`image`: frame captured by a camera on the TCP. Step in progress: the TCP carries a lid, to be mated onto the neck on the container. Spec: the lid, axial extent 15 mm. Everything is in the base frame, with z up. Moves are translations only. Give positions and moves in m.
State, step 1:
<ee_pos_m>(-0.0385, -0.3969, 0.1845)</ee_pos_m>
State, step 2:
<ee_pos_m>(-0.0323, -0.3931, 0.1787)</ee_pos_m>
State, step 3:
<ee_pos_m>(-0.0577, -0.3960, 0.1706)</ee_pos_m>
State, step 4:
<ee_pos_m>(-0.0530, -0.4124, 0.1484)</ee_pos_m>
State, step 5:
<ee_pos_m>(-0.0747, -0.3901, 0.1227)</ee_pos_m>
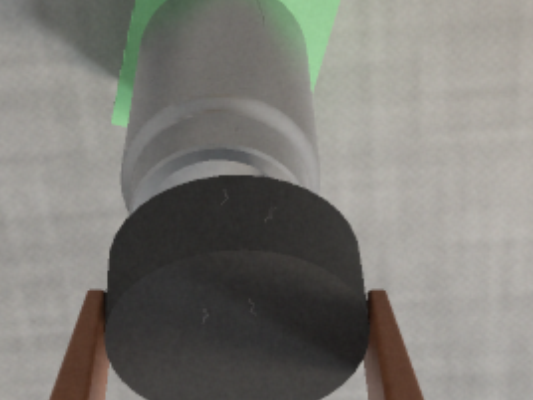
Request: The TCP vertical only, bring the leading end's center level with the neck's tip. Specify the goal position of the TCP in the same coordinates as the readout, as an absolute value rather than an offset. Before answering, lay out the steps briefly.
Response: Now at (-0.0747, -0.3901, 0.1227)
Move by (0.0000, 0.0000, -0.0262)
x: -0.0747 + 0.0000 = -0.0747
y: -0.3901 + 0.0000 = -0.3901
z: 0.1227 - 0.0262 = 0.0965
Answer: (-0.0747, -0.3901, 0.0965)
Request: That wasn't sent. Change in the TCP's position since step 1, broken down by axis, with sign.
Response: (-0.0362, 0.0068, -0.0618)
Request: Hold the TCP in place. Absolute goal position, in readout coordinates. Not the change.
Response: (-0.0747, -0.3901, 0.1227)
